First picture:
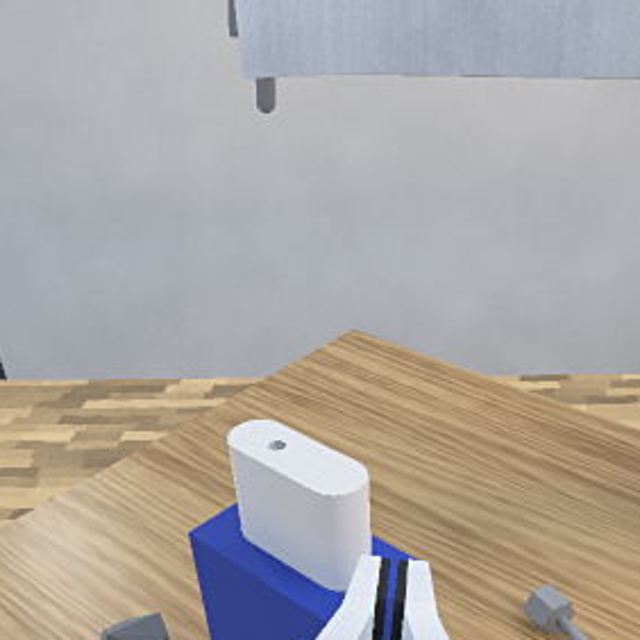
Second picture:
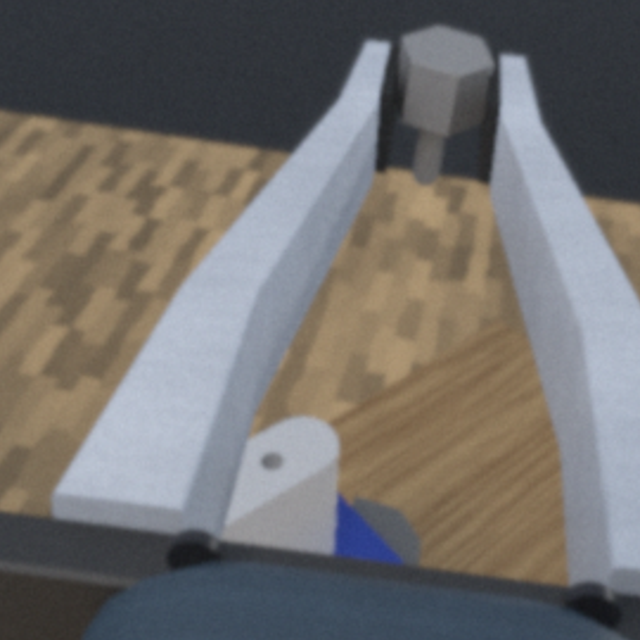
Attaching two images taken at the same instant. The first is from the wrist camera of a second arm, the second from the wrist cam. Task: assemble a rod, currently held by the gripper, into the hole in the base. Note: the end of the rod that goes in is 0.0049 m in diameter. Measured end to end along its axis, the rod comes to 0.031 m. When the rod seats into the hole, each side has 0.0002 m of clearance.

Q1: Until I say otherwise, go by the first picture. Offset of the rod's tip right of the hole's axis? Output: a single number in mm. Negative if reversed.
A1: 6.8
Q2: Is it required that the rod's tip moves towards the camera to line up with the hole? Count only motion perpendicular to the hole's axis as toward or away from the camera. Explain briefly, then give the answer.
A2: The first picture: tip at (266, 113), hole at (276, 445)
The second picture: tip at (423, 183), hole at (272, 461)
Let g be the gap along the axis, d the offset away from the first picture's camera, and s the offset to the right in the first picture
s ≈ 6.8 mm
In the first picture it looks 84.7 mm out along the axis: 0.84 g + 0.55 d - 0.01 s = 84.7
In the second picture it looks 28.6 mm across the axis (right is positive): 1.0 d - 0.09 s = 28.6
Solving: g = 81.8 mm, d = 29.2 mm
Answer: Yes
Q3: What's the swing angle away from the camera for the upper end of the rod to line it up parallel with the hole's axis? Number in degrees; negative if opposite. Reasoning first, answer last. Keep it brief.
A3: If it were straight, the rod would be seen about 76° from end-on
It's seen about 81° from end-on
Its upper end leans 81 - 76 = 5° away from the camera, so its tip points towards the camera
Answer: -5
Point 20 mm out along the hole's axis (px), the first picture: (269, 385)
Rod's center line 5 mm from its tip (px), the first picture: (265, 91)
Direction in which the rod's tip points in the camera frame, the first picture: [-0.03, 0.82, 0.58]
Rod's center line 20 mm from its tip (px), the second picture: (439, 97)
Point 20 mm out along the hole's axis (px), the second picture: (273, 395)
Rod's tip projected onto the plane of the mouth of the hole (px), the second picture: (398, 490)
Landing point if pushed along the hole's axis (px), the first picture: (293, 392)
